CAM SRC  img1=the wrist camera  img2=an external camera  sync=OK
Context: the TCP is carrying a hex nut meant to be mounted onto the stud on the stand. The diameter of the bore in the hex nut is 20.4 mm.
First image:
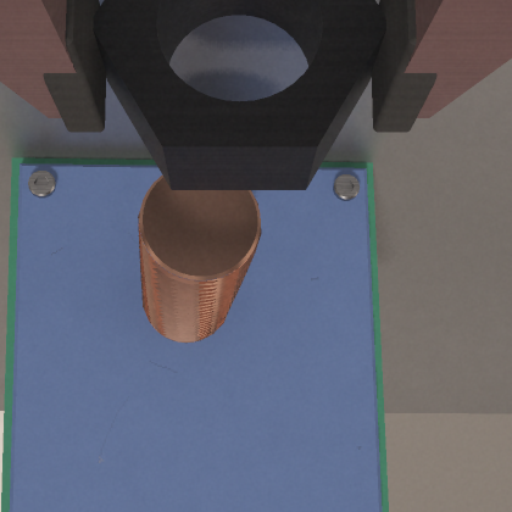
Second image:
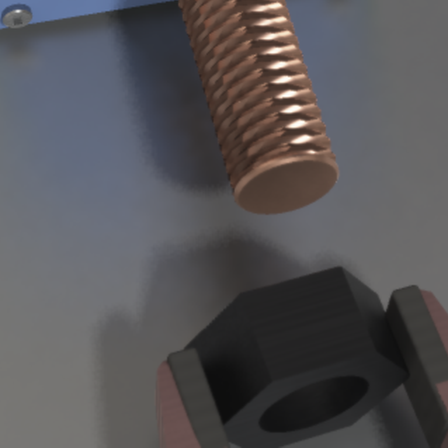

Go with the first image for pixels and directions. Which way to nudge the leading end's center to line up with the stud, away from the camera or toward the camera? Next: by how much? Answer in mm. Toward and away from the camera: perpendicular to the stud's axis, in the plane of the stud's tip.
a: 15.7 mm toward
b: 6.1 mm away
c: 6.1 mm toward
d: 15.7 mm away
a

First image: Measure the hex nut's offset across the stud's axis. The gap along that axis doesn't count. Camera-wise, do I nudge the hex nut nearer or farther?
nearer

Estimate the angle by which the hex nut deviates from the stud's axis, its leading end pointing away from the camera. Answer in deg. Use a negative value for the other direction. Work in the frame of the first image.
1
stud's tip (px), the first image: [200, 219]
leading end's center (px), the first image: [238, 81]
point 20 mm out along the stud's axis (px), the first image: [207, 178]
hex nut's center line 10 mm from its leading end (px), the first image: [239, 49]
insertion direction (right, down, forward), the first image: [-0.08, 0.19, 0.98]
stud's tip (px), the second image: [287, 188]
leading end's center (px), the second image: [281, 319]
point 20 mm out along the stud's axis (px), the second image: [317, 287]
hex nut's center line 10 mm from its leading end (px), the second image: [300, 369]
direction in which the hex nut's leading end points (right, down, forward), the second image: [-0.33, -0.81, 0.49]
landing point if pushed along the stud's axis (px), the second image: [256, 233]
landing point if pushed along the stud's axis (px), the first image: [228, 129]

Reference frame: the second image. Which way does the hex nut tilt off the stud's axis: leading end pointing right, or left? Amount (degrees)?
5° left
